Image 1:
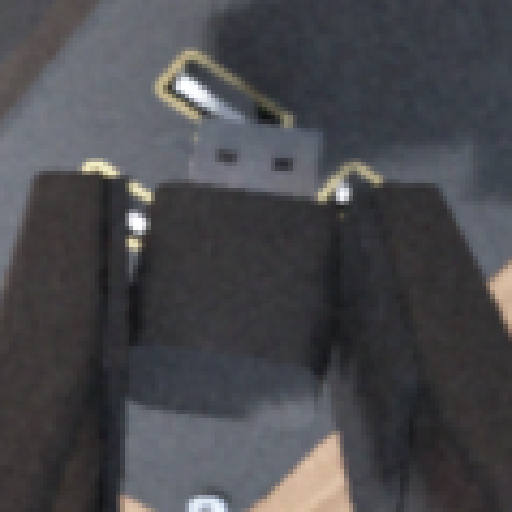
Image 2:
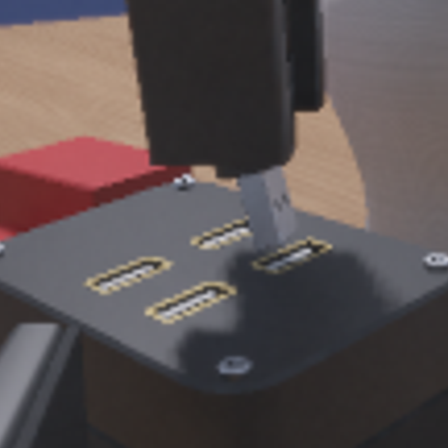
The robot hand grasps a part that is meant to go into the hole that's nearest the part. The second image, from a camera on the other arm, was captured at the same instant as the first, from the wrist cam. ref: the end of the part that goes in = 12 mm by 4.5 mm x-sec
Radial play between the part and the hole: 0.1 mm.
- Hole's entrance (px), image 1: [223, 104]
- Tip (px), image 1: [259, 139]
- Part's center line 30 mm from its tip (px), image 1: [221, 373]
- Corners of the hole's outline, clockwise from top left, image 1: [190, 54], [286, 120], [256, 153], [161, 88]
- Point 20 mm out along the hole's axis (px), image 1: [235, 208]
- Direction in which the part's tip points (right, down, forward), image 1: [0.17, -0.61, 0.78]
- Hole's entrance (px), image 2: [292, 255]
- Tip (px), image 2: [277, 239]
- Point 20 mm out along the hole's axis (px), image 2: [284, 138]
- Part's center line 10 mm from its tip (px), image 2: [261, 179]
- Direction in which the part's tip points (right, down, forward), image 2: [0.25, 0.95, 0.19]
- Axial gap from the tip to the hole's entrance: 4.3 mm
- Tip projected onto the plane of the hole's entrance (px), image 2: [279, 264]
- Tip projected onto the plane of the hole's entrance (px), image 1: [256, 118]
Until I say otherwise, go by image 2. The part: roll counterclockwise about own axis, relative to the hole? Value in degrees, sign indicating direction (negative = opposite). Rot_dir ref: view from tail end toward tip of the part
35
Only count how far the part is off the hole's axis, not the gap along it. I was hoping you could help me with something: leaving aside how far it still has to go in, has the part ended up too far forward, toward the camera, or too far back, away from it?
forward
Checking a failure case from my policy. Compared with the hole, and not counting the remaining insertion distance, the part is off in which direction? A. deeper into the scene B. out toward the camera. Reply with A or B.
B
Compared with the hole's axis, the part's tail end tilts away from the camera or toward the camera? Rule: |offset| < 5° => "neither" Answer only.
Away
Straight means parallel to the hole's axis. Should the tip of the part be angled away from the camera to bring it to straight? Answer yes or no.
yes
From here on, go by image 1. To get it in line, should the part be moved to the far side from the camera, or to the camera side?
To the camera side, 2.1 mm.
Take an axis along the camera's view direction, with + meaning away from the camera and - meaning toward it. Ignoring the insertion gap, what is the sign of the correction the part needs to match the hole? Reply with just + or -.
-
